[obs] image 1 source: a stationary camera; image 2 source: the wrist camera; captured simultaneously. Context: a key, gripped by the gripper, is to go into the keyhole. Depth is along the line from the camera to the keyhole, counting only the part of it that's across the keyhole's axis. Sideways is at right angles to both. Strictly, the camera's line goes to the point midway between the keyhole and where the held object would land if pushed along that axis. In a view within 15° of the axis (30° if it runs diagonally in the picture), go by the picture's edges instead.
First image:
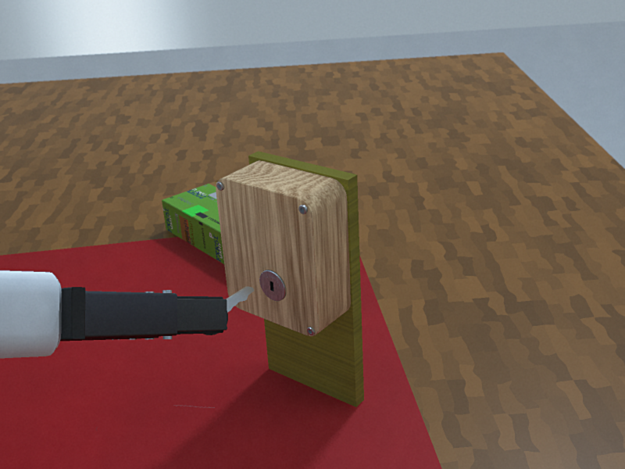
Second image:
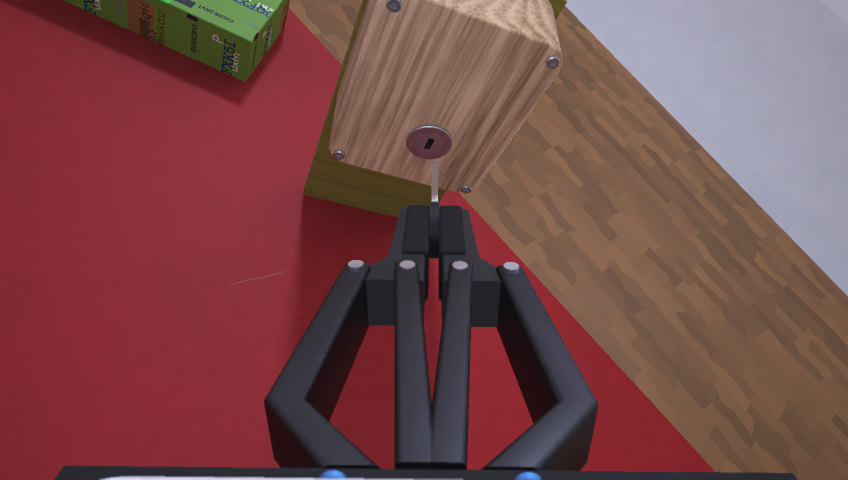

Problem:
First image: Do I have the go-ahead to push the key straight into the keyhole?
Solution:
Not yet. Twist the key 21.0 degrees clockwise, as seen from its rear end. Move the key 4.8 mm down in the image and 4.5 mm away from the camera. Then guide it straight in.
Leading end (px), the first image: [252, 289]
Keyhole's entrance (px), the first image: [271, 286]
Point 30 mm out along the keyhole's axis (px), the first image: [237, 308]
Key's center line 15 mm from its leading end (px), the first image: [234, 300]
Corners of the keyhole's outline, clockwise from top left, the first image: [269, 280], [273, 282], [274, 291], [270, 290]
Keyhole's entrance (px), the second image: [429, 143]
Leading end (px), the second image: [435, 163]
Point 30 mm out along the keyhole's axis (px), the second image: [428, 197]
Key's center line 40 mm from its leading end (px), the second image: [434, 244]
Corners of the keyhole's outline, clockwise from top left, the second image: [429, 137], [434, 139], [429, 149], [423, 148]
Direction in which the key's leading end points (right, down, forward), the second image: [0.01, -0.82, 0.58]
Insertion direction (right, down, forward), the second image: [0.01, -0.82, 0.58]
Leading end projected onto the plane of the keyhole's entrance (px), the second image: [435, 133]
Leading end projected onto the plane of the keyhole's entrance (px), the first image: [271, 276]
